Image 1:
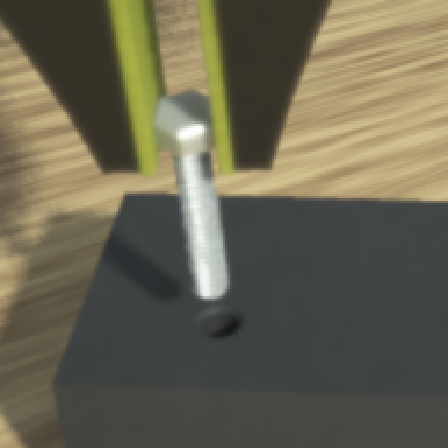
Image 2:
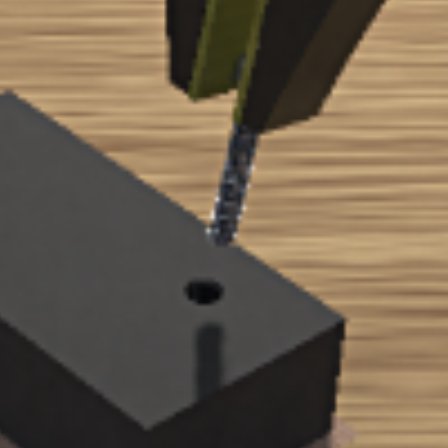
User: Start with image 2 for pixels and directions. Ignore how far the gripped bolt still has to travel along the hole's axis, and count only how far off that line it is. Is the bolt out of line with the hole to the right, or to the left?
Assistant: right
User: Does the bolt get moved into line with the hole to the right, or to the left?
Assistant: left
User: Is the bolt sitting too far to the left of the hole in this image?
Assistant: No
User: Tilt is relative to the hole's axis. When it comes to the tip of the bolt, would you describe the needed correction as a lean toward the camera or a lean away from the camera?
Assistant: Away
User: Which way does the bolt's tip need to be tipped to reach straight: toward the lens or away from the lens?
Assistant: Away from the lens, by 9°.
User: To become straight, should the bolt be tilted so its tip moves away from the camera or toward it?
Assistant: It should be tilted so its tip moves away from the camera.
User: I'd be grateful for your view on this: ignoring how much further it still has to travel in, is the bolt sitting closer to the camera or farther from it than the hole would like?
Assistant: farther
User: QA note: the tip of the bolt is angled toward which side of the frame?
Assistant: Left
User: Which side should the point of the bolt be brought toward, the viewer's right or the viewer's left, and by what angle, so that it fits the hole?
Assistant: The viewer's right, 7°
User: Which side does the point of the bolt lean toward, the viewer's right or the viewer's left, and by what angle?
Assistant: The viewer's left, 7°
